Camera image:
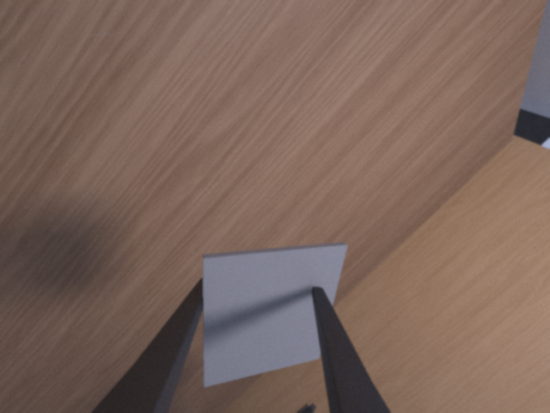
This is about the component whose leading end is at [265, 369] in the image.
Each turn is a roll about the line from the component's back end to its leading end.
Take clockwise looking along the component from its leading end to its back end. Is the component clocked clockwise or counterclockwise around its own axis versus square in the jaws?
Clockwise
